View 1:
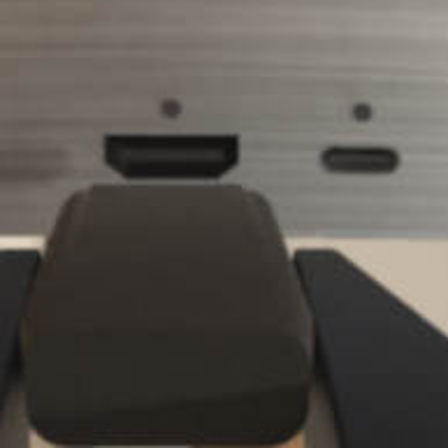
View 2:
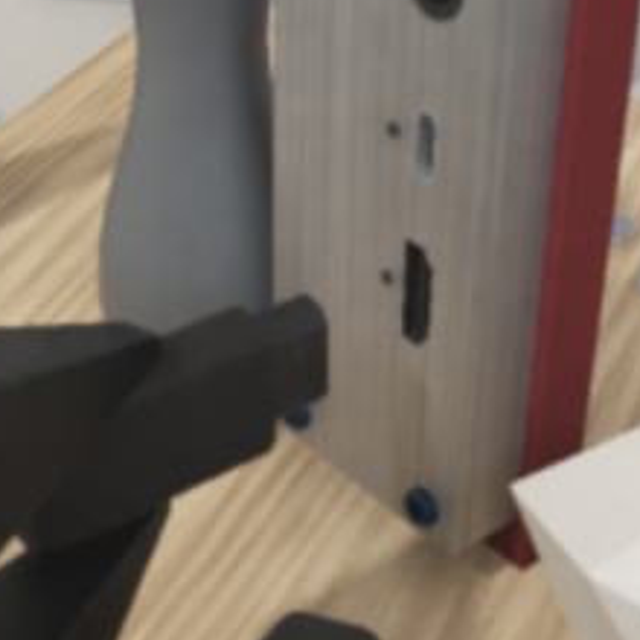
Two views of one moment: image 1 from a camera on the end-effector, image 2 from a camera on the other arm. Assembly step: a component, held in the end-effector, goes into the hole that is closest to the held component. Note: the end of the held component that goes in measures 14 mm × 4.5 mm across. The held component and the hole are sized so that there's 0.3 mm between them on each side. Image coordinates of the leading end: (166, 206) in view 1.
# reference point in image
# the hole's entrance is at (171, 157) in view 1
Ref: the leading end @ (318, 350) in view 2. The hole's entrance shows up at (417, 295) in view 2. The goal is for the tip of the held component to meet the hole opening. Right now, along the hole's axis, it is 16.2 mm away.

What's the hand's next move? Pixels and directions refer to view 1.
Shift the component 0.5 mm right and 0.7 mm toward the top of the picture. Then slide it straight in.
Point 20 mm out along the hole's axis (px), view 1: (172, 212)
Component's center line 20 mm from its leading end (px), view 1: (166, 276)
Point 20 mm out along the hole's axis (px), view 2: (288, 356)
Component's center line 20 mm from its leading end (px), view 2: (174, 414)
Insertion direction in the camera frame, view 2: [0.72, -0.38, 0.58]
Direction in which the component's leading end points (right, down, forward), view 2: [0.74, -0.36, 0.57]
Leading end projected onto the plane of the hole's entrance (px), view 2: (420, 301)
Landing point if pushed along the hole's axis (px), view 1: (166, 163)
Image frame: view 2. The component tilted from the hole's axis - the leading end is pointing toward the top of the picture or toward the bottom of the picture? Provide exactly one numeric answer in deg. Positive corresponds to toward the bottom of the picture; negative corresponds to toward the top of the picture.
1
